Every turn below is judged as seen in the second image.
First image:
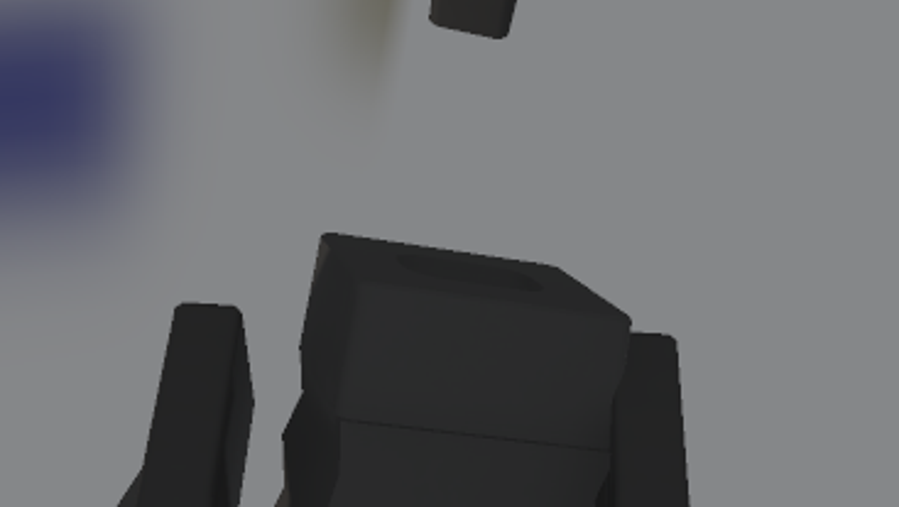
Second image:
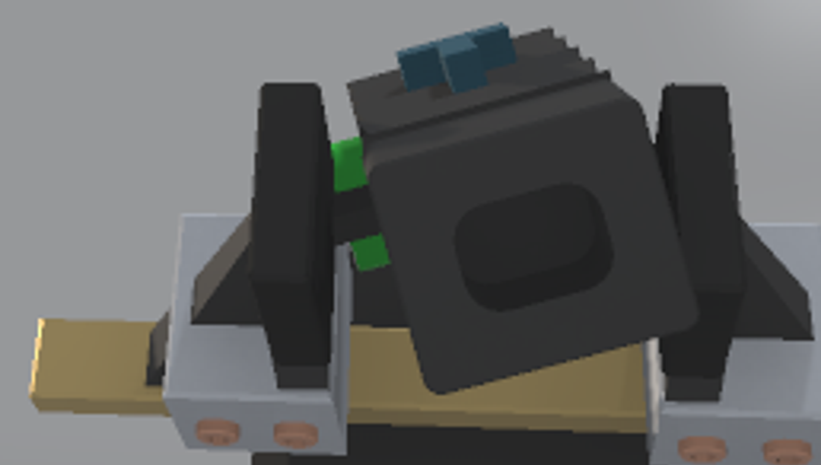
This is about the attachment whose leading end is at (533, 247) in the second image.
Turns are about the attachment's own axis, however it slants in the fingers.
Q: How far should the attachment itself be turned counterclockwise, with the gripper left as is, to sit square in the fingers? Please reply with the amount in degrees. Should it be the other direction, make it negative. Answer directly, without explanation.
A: -15
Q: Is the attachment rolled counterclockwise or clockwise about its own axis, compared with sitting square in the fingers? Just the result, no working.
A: counterclockwise
